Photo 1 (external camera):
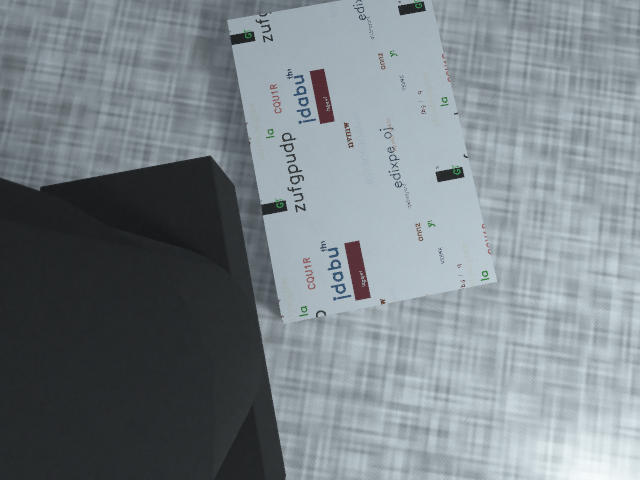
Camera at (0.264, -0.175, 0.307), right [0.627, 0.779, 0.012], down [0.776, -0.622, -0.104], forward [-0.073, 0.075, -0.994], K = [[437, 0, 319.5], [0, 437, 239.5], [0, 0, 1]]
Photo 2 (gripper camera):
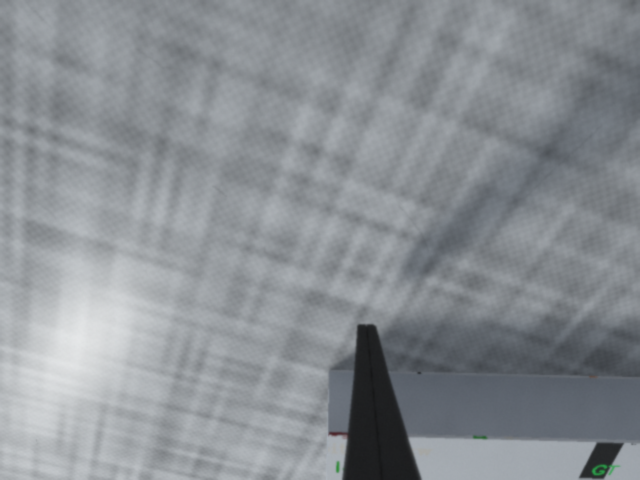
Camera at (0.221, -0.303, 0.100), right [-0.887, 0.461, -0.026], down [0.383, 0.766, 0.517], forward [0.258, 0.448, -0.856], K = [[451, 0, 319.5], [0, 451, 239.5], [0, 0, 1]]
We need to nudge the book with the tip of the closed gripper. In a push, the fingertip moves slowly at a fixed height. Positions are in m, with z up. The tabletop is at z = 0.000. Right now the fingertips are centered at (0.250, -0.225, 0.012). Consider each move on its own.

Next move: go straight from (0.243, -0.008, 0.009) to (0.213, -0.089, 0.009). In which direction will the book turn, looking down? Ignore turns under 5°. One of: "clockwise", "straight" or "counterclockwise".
straight

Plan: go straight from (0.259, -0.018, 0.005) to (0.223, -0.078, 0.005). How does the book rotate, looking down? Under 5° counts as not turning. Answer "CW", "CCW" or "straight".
straight

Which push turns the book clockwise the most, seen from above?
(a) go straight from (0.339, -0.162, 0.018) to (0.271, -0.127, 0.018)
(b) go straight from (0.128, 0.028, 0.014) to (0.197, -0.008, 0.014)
(b)

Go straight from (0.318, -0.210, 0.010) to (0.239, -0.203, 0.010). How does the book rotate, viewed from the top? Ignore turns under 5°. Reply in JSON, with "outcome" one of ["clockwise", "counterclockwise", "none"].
{"outcome": "clockwise"}

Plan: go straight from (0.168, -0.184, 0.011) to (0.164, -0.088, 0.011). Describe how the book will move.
It slides, and turns clockwise by about 25° (seen from above).

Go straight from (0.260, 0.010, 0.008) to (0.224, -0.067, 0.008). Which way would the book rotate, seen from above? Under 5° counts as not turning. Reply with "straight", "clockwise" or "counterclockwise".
straight
